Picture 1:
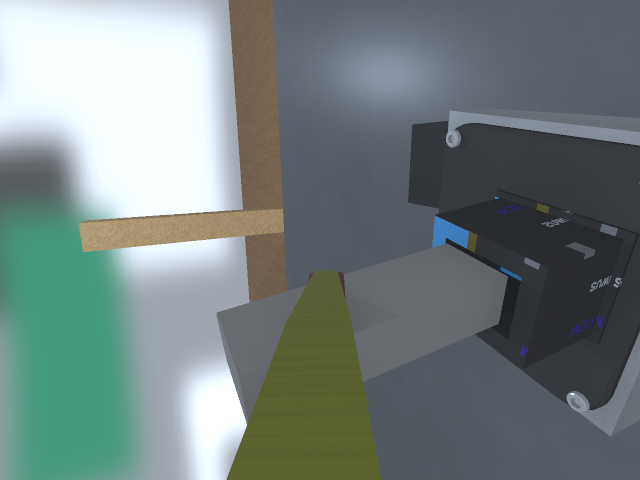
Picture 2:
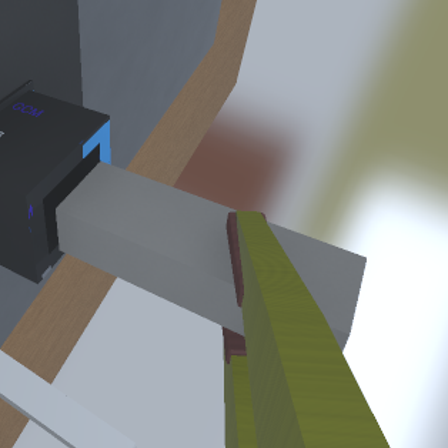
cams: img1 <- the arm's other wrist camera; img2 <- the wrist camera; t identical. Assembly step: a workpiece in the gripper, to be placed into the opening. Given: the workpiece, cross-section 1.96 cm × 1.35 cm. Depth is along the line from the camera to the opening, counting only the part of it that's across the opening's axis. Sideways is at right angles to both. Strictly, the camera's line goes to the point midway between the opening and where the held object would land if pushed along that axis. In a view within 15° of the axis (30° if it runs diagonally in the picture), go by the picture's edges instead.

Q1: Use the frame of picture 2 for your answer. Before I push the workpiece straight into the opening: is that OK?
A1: Yes. It's lined up and straight, so guide it straight in.
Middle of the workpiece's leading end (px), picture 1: (472, 281)
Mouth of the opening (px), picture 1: (475, 285)
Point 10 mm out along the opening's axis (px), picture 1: (445, 296)
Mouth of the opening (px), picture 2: (75, 197)
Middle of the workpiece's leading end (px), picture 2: (79, 204)
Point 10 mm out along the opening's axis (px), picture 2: (110, 211)
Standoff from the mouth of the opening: 1 mm
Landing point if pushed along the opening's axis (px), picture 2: (75, 202)
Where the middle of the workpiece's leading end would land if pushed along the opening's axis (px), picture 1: (475, 279)
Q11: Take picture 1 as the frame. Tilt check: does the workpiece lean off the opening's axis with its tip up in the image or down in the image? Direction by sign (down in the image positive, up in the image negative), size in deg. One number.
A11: 0.0
